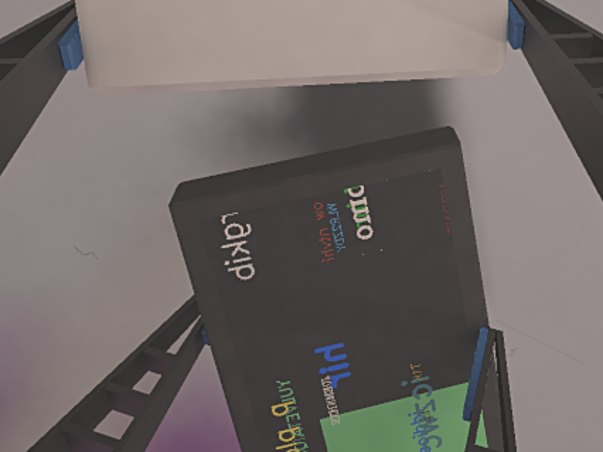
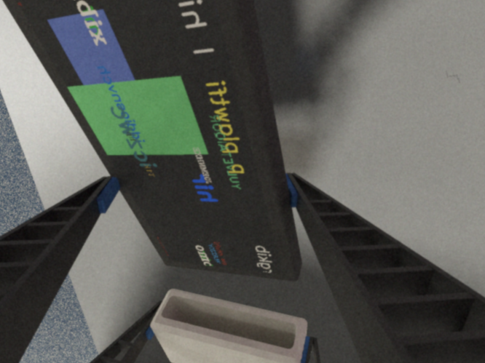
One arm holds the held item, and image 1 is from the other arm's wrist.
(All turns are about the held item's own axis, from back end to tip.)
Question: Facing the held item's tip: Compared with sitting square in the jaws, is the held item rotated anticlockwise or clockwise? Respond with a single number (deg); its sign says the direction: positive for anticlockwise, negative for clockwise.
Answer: 23

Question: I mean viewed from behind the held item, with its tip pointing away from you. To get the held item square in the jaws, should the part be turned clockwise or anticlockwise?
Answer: anticlockwise

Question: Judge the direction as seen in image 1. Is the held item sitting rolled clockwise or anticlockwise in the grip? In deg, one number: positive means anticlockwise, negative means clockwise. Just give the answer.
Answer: 23

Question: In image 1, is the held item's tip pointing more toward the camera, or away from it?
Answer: toward

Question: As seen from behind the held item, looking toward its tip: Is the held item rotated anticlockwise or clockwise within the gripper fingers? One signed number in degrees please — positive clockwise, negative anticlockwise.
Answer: 23
